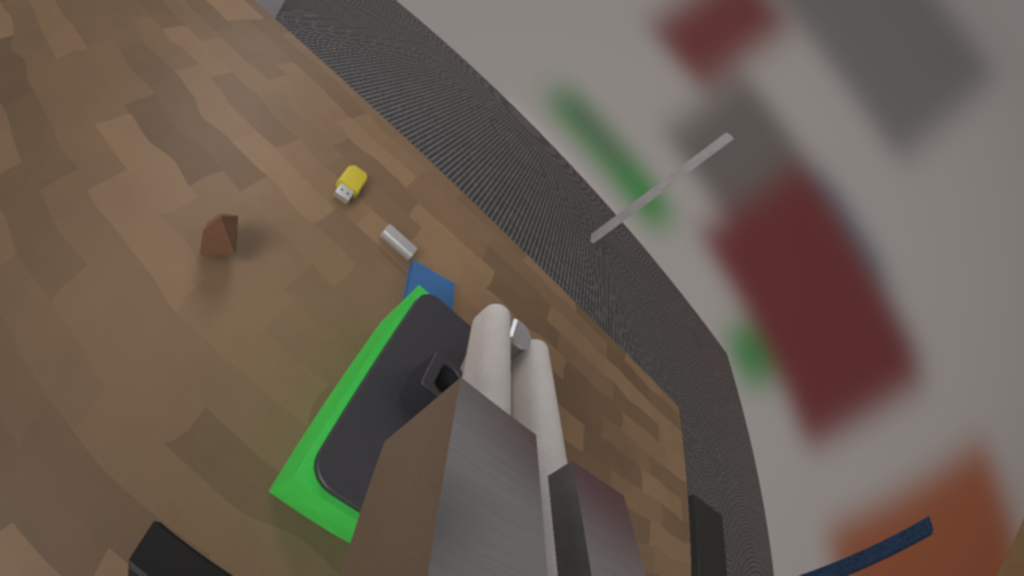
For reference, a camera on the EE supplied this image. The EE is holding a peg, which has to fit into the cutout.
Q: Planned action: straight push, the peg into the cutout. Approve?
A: Yes. It's lined up and straight, so guide it straight in.
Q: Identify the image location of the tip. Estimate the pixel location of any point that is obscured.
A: (469, 365)
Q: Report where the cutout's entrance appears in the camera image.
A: (447, 379)
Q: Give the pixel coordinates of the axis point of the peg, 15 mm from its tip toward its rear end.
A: (495, 349)
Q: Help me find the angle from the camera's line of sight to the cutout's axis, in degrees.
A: 44
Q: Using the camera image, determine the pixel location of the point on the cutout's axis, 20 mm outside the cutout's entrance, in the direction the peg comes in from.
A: (478, 359)
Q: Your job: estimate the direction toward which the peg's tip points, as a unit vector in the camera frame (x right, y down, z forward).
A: [-0.69, 0.52, 0.50]
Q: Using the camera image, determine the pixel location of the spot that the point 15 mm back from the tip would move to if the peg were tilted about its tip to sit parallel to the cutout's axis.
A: (495, 348)
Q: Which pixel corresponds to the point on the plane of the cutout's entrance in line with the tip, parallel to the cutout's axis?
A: (447, 379)
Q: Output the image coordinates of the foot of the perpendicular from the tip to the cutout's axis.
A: (469, 365)
